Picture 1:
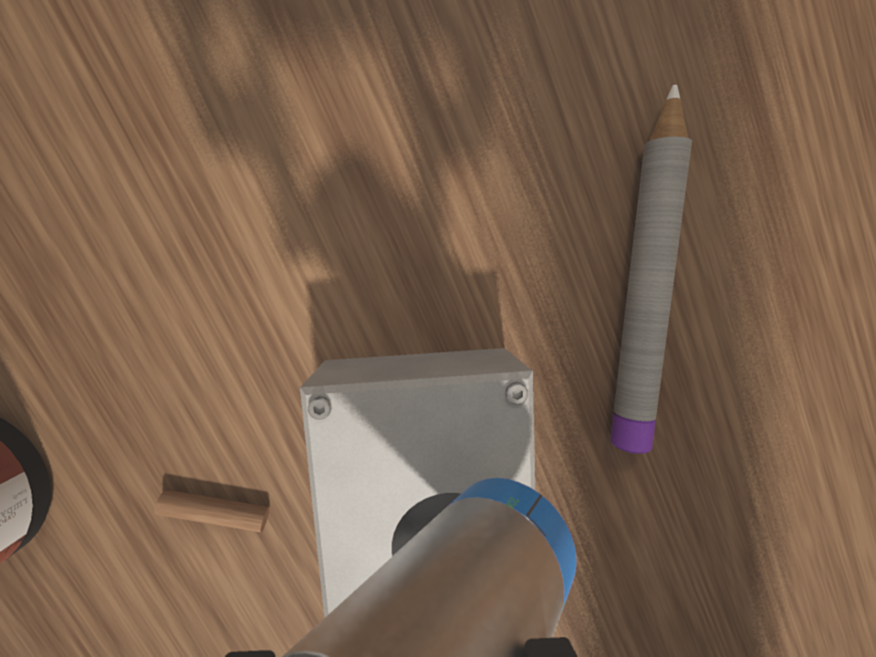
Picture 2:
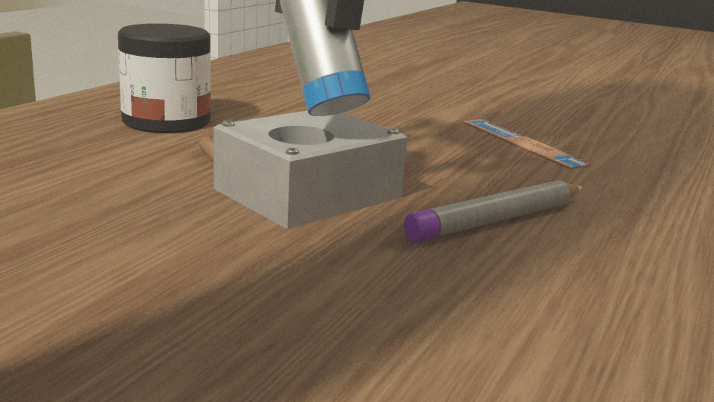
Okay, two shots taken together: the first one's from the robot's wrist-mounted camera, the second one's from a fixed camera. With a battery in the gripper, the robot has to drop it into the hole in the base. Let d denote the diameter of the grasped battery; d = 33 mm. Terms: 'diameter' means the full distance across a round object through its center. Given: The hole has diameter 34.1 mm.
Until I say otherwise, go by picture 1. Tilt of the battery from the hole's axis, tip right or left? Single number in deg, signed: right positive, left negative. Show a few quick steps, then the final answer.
Tip at (509, 541)
30 mm back along its center line: (455, 621)
If it were straight, that would be at (549, 648)
The difference has a component of 84.7 px left
At about 5.36 px/mm, that's 84.7 / 5.36 = 15.8 mm
Its back end leans asin(15.8 / 30) = 32° that way, so its tip points right
So: 32
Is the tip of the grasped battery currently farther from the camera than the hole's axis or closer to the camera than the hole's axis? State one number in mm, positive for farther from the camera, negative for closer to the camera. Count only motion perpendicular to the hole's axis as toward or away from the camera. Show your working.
Picture 1: tip at (509, 541), hole at (448, 546)
Picture 2: tip at (339, 105), hole at (301, 134)
Let g be the gap along the axis, d the offset away from picture 1's camera, and s the offset to the right in picture 1
s ≈ 16.5 mm
In picture 1 it looks 1.4 mm out along the axis: 0.59 g + 0.8 d - 0.08 s = 1.4
In picture 2 it looks 15.7 mm out along the axis: 0.96 g - 0.22 d - 0.19 s = 15.7
Solving: g = 17.4 mm, d = -9.5 mm
So: -9.5
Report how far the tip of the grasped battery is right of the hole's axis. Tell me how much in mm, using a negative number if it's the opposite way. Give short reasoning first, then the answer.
Tip at (509, 541), hole at (448, 546)
Gap along the axis ≈ 17.5 mm
Pushed straight in, it lands at (495, 503)
Its miss has a component of 55.6 px right
Scale that way ≈ 3.37 px/mm
Offset = 55.6 / 3.37 = 16.5 mm
So: 16.5
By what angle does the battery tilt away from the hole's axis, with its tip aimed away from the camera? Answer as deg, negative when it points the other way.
13
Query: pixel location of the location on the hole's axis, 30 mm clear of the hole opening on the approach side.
(461, 633)
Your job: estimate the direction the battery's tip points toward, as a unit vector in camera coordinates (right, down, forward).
[0.49, -0.06, 0.87]
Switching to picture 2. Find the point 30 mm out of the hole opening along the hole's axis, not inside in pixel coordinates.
(303, 77)
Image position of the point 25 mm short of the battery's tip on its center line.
(327, 59)
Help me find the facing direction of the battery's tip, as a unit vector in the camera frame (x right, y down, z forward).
[0.25, 0.96, -0.13]
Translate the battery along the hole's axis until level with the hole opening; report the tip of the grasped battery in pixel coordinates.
(337, 138)
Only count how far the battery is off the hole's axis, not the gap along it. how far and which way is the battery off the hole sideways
18.8 mm right
